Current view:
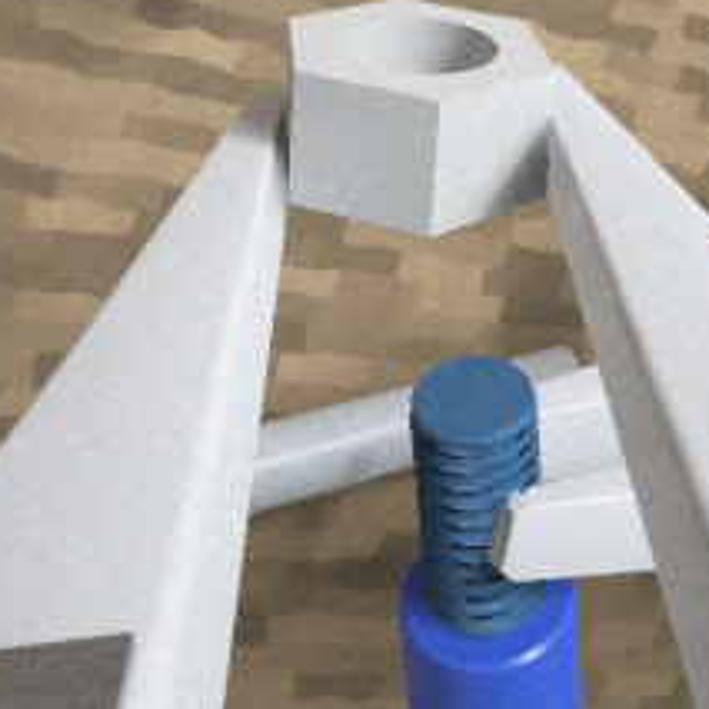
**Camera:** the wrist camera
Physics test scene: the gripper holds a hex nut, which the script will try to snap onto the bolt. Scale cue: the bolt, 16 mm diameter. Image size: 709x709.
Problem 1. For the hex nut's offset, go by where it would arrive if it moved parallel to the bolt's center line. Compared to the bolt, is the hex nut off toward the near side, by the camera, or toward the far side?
Toward the near side, 14.0 mm.

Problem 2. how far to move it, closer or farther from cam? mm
farther, 14.0 mm

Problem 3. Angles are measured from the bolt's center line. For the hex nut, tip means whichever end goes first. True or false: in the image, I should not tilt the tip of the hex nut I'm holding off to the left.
True

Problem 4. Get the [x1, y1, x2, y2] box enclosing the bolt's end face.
[413, 355, 531, 437]

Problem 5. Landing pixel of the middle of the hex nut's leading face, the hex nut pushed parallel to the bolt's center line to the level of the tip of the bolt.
(434, 485)

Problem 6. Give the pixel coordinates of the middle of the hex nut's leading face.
(409, 168)

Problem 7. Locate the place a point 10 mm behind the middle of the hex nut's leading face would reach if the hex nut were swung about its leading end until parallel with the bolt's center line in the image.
(402, 80)

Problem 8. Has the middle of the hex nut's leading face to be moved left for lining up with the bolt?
no

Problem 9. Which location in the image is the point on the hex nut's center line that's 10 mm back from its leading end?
(416, 77)

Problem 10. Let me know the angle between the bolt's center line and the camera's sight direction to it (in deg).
51.3°

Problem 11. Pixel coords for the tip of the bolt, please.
(472, 394)

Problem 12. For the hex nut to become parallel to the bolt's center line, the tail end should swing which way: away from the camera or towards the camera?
towards

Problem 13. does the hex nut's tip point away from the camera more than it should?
no

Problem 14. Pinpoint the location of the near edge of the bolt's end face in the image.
(476, 437)

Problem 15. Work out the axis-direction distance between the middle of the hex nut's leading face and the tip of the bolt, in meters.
0.0392 m

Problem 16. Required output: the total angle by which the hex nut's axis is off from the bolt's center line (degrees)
9.1°
